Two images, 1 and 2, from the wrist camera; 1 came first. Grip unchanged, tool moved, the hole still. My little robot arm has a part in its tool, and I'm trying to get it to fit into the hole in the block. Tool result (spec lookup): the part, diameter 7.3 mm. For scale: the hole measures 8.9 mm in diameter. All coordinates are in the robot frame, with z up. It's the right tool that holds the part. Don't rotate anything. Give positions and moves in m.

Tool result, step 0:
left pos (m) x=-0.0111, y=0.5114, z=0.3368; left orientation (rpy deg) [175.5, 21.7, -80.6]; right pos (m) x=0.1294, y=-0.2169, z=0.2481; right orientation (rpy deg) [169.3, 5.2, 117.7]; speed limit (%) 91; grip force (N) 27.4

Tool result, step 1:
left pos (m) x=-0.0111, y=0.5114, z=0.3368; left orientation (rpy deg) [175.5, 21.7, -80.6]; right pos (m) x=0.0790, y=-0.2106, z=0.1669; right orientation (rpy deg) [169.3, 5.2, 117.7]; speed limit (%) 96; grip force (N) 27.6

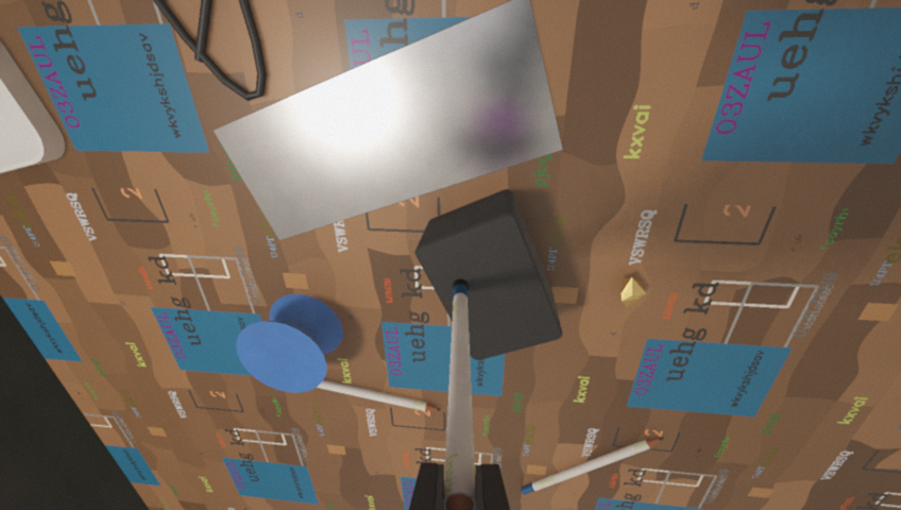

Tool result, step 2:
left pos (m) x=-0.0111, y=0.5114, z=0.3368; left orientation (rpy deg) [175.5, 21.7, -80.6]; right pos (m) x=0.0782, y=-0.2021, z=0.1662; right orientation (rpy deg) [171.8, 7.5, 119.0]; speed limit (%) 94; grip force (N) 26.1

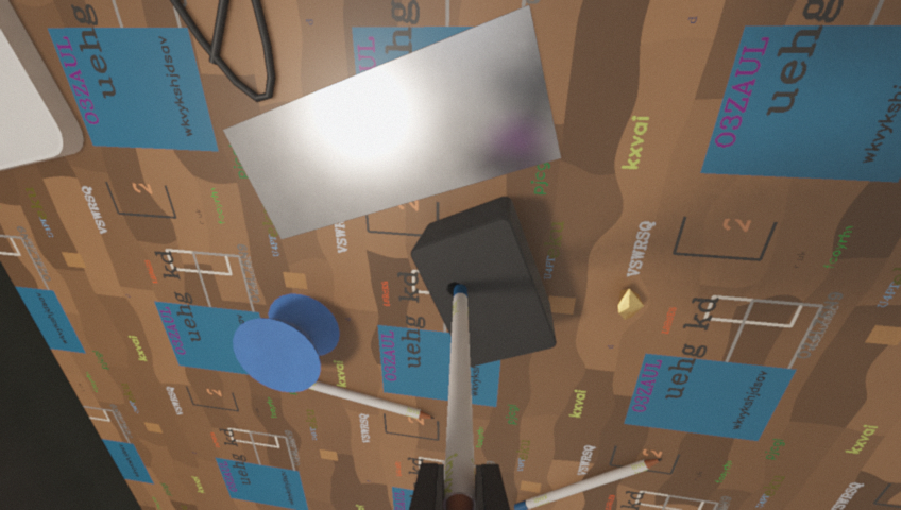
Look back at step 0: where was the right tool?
x=0.1294, y=-0.2169, z=0.2481
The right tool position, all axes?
x=0.0782, y=-0.2021, z=0.1662
